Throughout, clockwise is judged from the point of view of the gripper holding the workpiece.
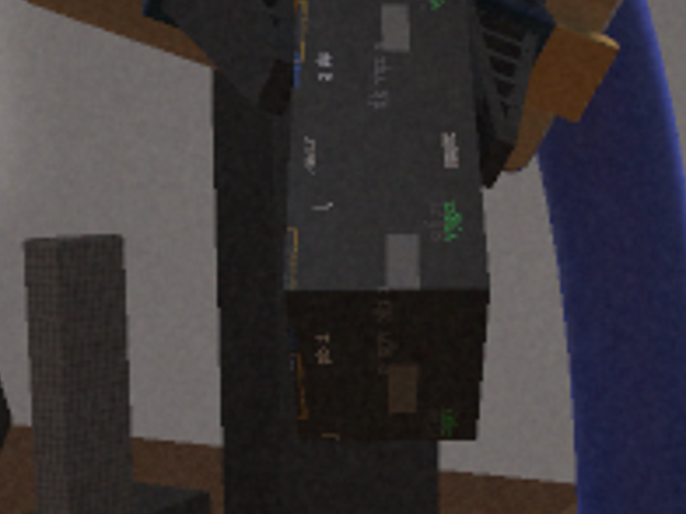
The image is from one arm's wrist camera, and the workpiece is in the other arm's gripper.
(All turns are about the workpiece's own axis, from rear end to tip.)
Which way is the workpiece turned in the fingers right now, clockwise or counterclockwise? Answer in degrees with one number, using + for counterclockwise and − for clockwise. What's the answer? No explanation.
-26
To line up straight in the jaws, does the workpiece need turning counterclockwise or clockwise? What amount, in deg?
counterclockwise, 26°
